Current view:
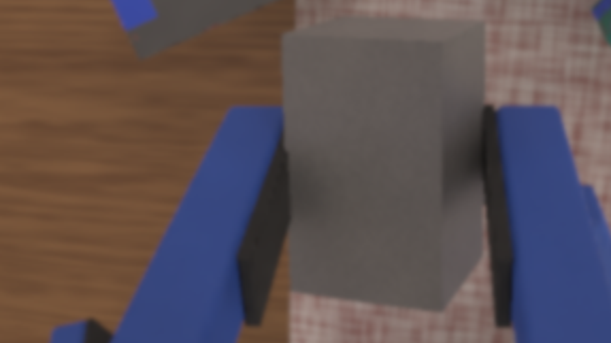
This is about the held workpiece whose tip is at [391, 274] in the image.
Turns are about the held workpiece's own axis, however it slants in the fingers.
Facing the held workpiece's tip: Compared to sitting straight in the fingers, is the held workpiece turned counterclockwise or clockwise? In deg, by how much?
counterclockwise, 16°

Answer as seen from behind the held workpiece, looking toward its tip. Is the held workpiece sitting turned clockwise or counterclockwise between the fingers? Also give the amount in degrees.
clockwise, 16°

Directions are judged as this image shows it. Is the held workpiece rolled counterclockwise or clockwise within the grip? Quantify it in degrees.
clockwise, 16°

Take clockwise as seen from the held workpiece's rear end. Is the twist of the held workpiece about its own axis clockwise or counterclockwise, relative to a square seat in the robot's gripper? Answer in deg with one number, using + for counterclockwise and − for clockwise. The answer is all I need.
-16
